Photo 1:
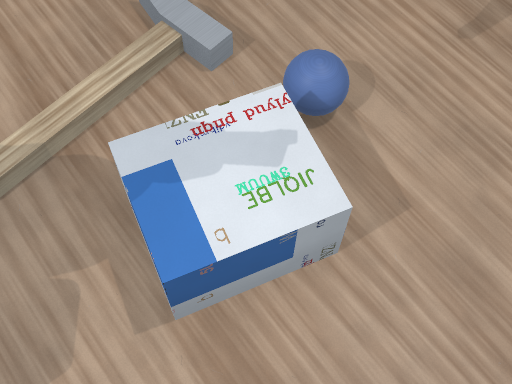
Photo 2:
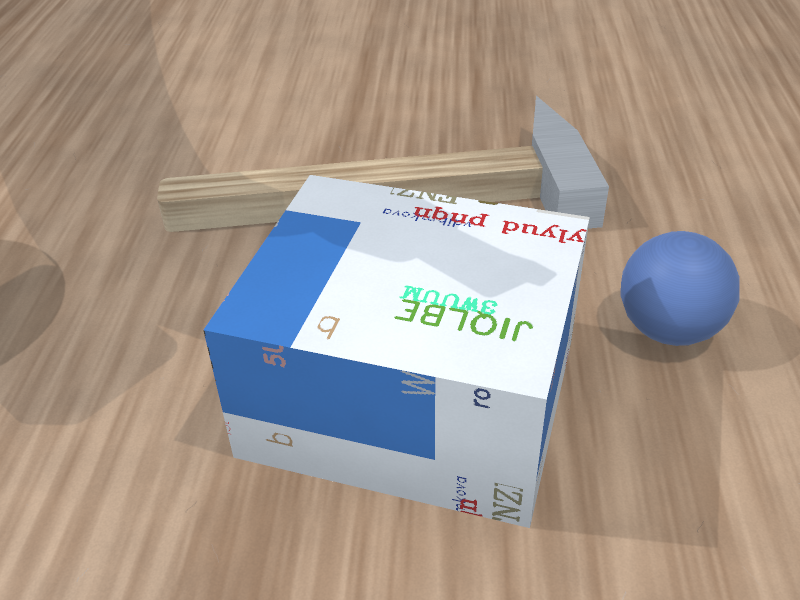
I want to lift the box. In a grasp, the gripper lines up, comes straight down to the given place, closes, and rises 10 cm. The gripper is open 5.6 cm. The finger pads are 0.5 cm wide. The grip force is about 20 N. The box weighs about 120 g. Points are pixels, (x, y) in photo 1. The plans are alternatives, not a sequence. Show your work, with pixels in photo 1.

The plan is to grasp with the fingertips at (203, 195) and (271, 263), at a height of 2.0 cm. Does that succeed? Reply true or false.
Way in: a finger hits the box at (192, 146).
Answer: false

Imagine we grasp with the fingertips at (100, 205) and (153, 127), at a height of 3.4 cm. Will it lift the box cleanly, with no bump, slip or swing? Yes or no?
Way in: clear.
The fingers overlap it by 2.3 cm from their tips.
They meet a corner or a slope.
That's too steep for friction to hold.
Answer: No
